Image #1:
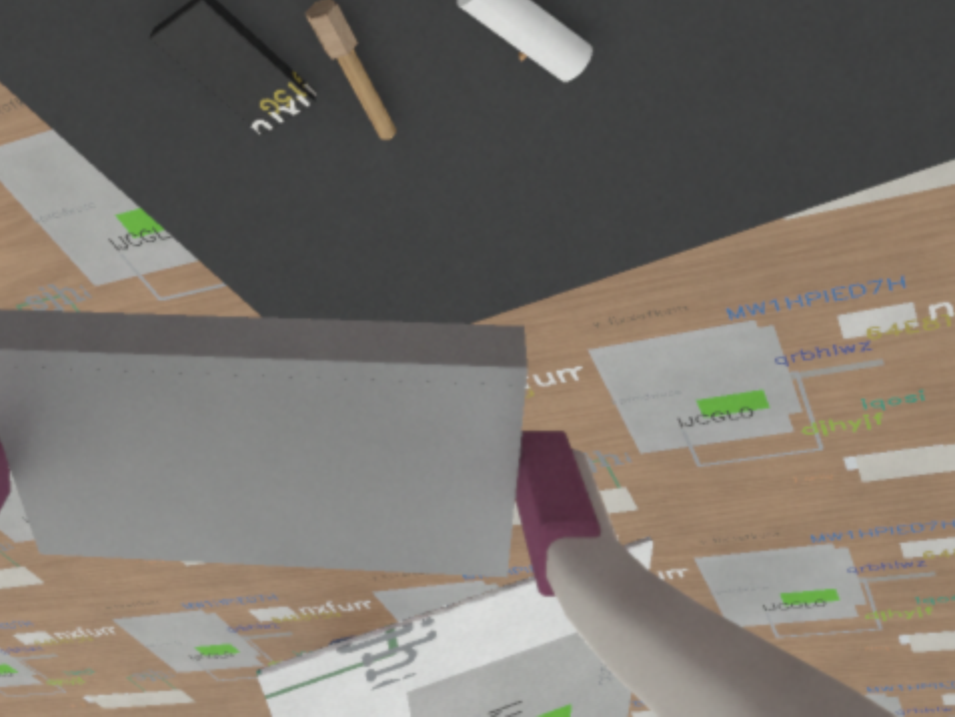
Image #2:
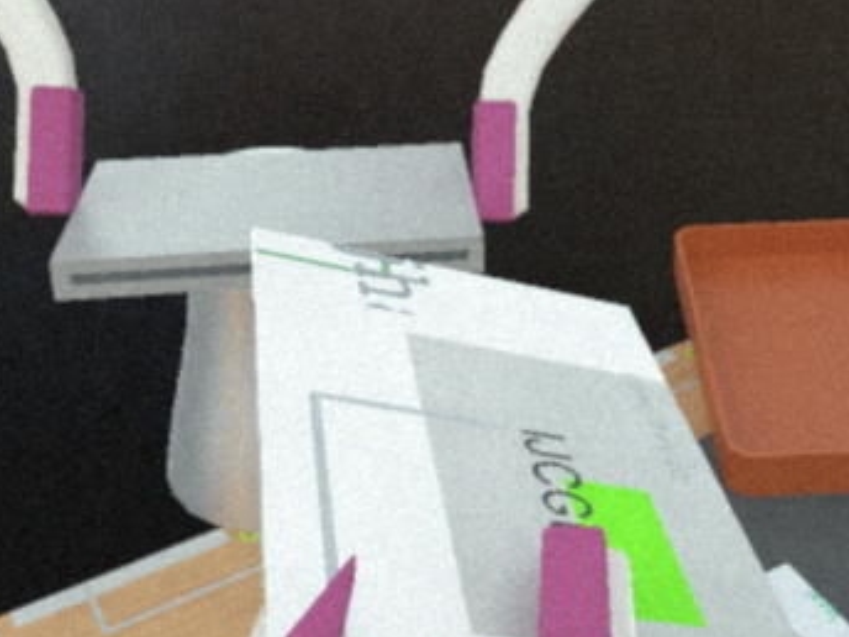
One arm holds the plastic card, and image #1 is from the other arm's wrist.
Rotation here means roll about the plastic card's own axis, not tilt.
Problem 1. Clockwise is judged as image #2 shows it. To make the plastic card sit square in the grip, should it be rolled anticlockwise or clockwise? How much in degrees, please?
21.2° anticlockwise
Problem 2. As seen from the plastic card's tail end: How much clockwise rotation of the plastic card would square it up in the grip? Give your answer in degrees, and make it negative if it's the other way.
-21.2
